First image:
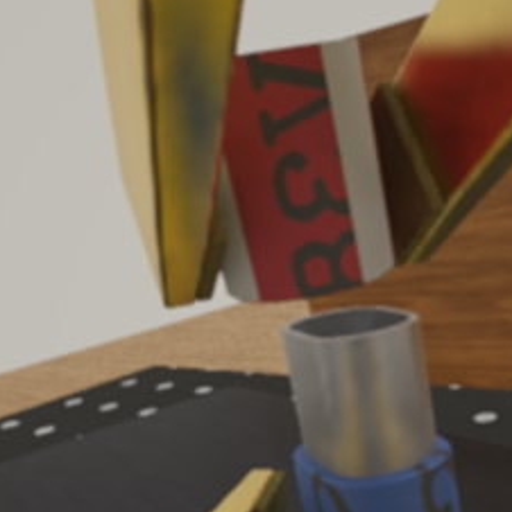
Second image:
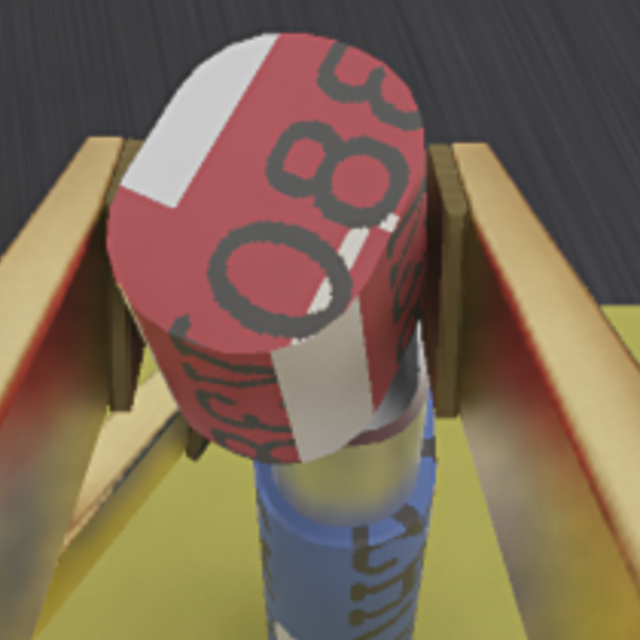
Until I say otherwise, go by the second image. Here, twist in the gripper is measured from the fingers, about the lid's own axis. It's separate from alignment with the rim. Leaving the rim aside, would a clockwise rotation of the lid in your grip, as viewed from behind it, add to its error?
Yes

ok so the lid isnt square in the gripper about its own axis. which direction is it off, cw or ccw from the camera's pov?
cw

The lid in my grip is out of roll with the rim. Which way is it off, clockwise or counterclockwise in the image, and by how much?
Clockwise, by 27°.

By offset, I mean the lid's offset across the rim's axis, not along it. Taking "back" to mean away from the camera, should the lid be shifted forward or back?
back

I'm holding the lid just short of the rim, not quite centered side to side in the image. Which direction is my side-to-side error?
Leftward.

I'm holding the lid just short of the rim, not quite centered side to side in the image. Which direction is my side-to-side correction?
Rightward.

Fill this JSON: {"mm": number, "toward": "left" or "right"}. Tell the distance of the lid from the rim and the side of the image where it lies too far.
{"mm": 5, "toward": "left"}

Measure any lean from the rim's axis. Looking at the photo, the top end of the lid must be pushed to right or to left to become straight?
right

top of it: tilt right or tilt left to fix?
right

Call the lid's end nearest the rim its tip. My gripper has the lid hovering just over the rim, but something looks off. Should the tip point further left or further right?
Further left.

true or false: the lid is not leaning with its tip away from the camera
false

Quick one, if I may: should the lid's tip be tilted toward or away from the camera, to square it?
Toward
